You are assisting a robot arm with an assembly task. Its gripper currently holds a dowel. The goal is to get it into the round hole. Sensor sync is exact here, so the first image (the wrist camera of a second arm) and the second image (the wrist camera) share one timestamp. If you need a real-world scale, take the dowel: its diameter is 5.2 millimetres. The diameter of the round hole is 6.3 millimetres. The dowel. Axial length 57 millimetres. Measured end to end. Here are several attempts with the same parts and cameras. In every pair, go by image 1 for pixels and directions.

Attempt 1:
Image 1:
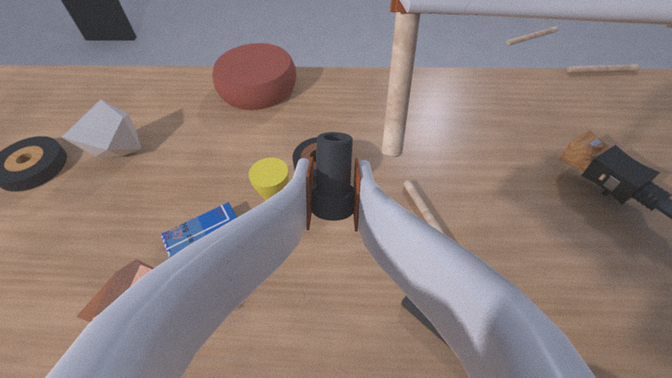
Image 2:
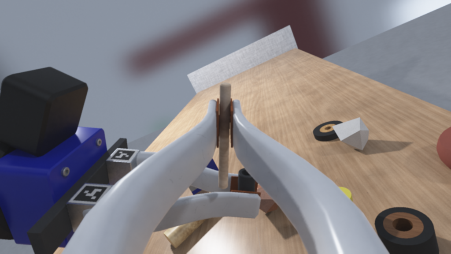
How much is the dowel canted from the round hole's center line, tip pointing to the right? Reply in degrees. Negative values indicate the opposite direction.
-1

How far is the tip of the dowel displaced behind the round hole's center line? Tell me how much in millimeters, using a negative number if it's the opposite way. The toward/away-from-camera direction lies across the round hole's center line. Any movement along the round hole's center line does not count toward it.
-12
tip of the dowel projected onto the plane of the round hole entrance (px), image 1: (391, 155)
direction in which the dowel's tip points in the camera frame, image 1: [-0.05, 0.91, 0.42]

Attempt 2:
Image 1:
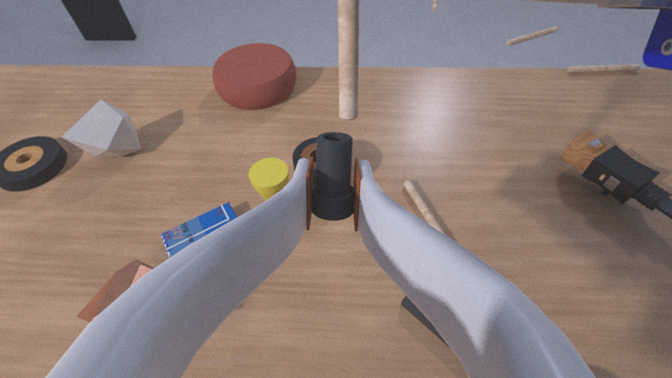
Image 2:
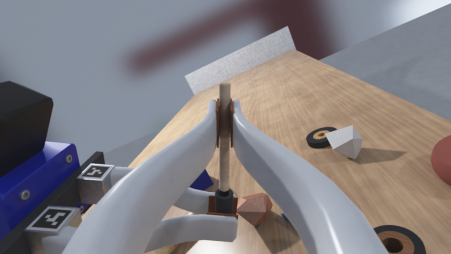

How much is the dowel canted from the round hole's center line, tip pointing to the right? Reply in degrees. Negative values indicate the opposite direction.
3

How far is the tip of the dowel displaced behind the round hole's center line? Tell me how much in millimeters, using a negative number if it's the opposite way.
0
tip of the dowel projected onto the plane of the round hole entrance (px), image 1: (347, 137)
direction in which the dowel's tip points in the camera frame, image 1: [0.01, 0.90, 0.44]

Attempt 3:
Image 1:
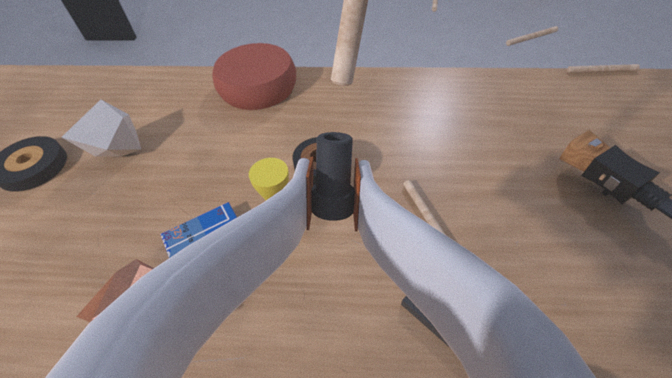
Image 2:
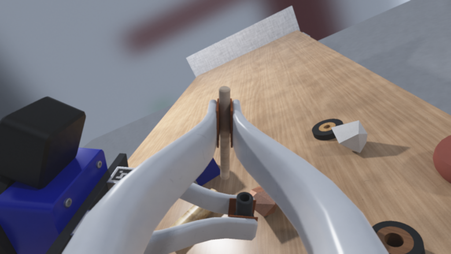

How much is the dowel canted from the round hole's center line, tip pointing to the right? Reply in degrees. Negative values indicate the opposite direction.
-8

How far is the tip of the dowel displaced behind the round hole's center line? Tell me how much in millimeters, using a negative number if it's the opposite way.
-12
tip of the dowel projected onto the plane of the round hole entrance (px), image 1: (338, 151)
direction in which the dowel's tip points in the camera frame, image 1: [-0.17, 0.88, 0.43]

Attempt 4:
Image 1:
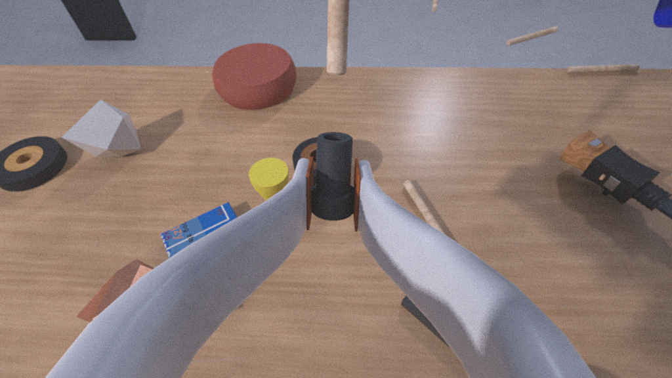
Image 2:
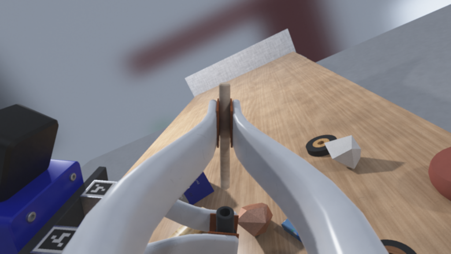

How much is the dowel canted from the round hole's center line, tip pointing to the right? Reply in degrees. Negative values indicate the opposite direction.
0

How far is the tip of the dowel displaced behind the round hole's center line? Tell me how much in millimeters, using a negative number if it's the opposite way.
0
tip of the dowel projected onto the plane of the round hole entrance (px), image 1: (334, 136)
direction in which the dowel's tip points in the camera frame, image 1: [-0.03, 0.89, 0.45]

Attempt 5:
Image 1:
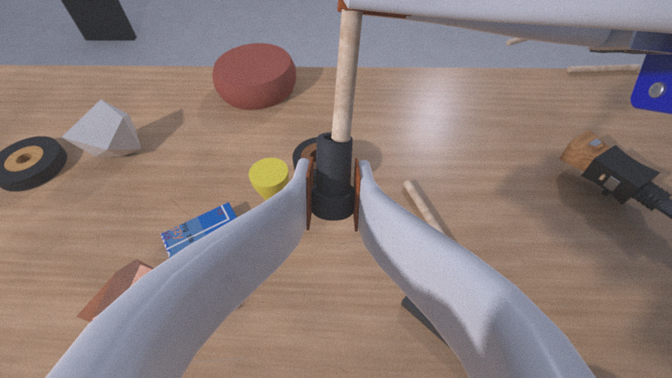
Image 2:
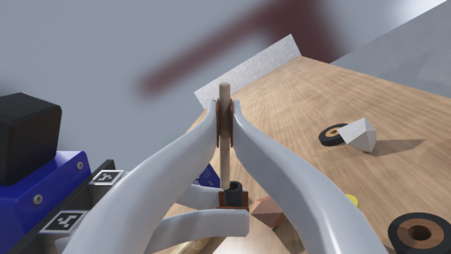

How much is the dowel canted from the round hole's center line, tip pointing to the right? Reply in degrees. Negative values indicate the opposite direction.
-3

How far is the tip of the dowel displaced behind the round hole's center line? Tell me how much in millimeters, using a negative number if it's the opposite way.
-4
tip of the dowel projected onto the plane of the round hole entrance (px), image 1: (340, 141)
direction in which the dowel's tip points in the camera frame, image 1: [-0.09, 0.93, 0.35]
